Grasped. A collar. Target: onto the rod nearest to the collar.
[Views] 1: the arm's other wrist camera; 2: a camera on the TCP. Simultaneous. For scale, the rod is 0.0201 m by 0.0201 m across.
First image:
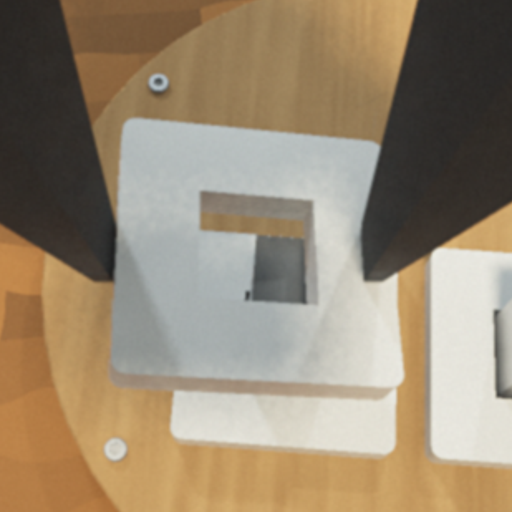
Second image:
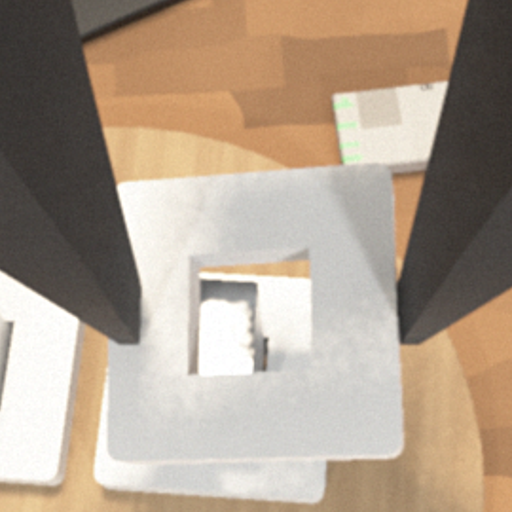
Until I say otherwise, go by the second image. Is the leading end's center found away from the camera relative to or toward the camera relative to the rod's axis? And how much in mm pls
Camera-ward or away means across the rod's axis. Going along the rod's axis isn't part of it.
toward, 3.3 mm

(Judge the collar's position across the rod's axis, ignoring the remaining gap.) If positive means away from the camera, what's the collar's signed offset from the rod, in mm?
-3.3 mm

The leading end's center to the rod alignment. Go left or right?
left

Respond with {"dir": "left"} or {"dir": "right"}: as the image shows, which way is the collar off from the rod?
{"dir": "right"}

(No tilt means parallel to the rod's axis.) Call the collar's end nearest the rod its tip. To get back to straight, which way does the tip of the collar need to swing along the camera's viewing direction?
Toward the camera

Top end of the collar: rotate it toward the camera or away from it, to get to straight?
Away

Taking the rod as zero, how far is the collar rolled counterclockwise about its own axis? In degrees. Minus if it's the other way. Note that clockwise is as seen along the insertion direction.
+4.1

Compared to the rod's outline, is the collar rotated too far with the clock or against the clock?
against

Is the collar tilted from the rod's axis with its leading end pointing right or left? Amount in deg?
right, 10.3°

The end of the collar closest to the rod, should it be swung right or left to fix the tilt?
It should be swung left.

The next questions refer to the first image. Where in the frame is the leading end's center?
(249, 266)

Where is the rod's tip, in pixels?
(302, 284)

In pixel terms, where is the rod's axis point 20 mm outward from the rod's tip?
(311, 248)

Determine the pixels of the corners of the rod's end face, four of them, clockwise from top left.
(256, 234), (353, 242), (350, 335), (249, 328)

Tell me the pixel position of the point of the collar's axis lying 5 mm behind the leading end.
(254, 254)

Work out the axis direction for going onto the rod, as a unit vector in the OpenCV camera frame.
[-0.02, 0.34, 0.94]

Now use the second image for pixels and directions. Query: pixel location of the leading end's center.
(257, 321)

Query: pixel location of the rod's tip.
(203, 326)

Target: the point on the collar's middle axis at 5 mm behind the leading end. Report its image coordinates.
(252, 315)

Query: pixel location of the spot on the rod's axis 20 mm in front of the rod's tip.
(193, 290)

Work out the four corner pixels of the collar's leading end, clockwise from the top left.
(126, 198), (393, 178), (404, 458), (120, 465)

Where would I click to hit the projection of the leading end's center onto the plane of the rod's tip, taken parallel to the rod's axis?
(258, 332)

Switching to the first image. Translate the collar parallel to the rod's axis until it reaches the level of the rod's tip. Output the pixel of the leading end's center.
(248, 277)
